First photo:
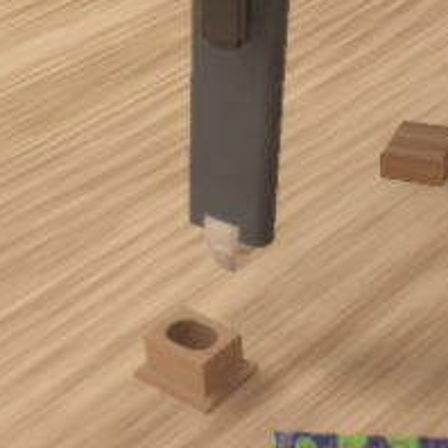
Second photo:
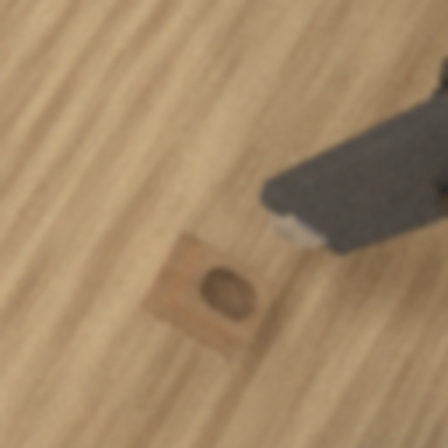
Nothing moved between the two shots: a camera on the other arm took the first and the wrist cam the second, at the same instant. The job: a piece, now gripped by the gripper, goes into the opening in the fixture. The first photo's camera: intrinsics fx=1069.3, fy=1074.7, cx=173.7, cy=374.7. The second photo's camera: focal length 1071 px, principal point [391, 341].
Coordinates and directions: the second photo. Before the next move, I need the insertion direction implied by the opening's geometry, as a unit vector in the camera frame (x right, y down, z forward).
[-0.55, 0.00, 0.84]
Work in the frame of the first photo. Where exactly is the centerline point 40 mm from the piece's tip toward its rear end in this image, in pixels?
[237, 53]
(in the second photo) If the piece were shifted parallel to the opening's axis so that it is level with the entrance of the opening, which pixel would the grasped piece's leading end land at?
[259, 231]
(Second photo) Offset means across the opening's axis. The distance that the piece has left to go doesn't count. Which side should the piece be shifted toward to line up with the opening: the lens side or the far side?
the lens side
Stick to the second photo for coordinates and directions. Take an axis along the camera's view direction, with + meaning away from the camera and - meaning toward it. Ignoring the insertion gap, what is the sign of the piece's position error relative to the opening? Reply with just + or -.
+
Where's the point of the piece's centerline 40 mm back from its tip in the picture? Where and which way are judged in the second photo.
[439, 162]
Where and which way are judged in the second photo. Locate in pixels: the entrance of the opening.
[229, 294]
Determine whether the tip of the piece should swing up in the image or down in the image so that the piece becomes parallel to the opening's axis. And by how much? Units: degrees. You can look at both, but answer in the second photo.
Up, 7.1 degrees
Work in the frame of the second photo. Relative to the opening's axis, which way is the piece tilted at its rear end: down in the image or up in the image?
Up
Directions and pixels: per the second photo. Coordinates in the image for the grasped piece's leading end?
[282, 227]
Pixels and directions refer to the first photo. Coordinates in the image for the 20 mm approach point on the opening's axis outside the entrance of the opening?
[182, 244]
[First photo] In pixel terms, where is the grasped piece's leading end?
[229, 265]
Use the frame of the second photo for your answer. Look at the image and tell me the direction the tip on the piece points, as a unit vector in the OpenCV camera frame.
[-0.60, 0.14, 0.79]
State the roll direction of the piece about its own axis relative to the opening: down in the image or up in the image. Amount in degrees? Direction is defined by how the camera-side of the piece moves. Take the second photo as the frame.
Down, 1.3 degrees
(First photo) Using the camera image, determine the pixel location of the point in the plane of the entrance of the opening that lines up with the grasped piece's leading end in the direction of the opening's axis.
[231, 301]
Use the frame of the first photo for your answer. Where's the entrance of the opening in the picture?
[191, 334]
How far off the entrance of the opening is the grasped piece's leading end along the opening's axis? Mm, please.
8.5 mm
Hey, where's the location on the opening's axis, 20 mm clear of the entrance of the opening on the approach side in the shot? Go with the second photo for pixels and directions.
[284, 289]
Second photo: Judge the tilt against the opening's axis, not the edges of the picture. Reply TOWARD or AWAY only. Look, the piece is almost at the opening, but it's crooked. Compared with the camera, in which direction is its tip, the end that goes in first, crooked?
TOWARD
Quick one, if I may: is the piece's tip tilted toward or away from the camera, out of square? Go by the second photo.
Toward
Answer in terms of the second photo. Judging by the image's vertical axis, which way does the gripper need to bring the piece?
Down
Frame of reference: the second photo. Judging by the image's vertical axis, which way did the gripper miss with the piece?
Up
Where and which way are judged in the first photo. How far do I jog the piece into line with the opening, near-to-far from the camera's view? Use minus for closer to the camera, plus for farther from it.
-9.0 mm
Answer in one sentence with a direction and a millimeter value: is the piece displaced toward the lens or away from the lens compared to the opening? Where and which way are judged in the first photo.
It is displaced 9.0 mm away from the lens.
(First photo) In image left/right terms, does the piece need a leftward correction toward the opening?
Yes
